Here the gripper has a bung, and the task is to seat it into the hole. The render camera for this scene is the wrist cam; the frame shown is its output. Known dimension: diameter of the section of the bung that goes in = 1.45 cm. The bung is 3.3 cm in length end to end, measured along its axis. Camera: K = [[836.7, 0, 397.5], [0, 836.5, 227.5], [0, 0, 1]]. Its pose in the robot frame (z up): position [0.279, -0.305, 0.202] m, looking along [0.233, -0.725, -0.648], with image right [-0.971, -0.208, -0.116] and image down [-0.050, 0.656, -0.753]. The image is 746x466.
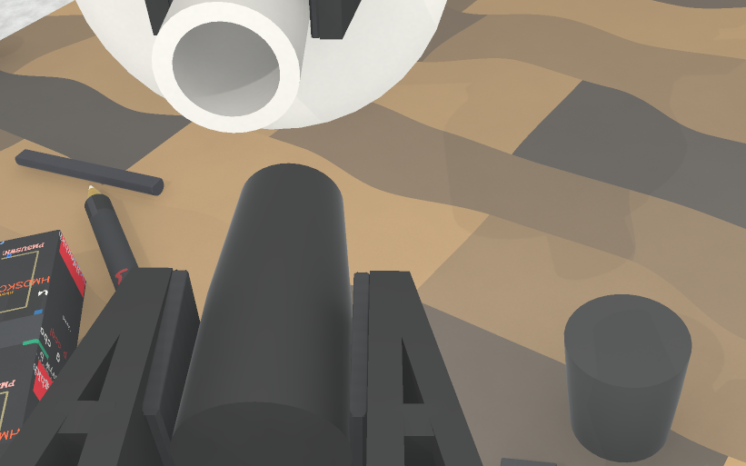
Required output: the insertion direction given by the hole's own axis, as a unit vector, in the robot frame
[0.23, -0.97, -0.02]
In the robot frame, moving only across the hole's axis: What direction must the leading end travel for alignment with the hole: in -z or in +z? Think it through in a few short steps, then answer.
Move right ≈ -11.3 mm, along [-0.90, -0.20, -0.39]
Move away from the camera ≈ 2.3 mm, along [0.37, 0.11, -0.92]
z: -11.3 × -0.39 + 2.3 × -0.92 = 2.3 mm
Answer: +z
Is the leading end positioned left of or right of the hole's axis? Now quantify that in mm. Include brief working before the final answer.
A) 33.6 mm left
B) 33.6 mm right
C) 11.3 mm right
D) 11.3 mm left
Leading end at (292, 203), hole at (226, 70)
Gap along the axis ≈ 29.2 mm
Pushed straight in, it lands at (309, 76)
Its miss has a component of 82.4 px right
Scale that way ≈ 7.27 px/mm
Offset = 82.4 / 7.27 = 11.3 mm
Answer: C
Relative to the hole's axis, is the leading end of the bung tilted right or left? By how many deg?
1° left
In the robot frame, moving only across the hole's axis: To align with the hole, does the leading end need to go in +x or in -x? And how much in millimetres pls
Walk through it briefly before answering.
Move right ≈ -11.3 mm, along [-0.90, -0.20, -0.39]
Move away from the camera ≈ 2.3 mm, along [0.37, 0.11, -0.92]
x: -11.3 × -0.9 + 2.3 × 0.37 = 11.0 mm
Answer: 11.0 mm +x
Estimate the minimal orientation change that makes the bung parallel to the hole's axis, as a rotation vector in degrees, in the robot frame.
[3, 1, 0]
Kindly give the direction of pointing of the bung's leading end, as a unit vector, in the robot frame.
[0.22, -0.97, 0.03]
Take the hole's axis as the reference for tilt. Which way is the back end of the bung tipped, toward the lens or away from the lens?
Away from the lens
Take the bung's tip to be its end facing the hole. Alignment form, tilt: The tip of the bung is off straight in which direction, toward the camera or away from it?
The tip is off straight by 3° toward the camera.
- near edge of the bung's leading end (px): (302, 164)
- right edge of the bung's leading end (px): (341, 213)
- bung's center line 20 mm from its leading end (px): (275, 340)
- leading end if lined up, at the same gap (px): (188, 197)
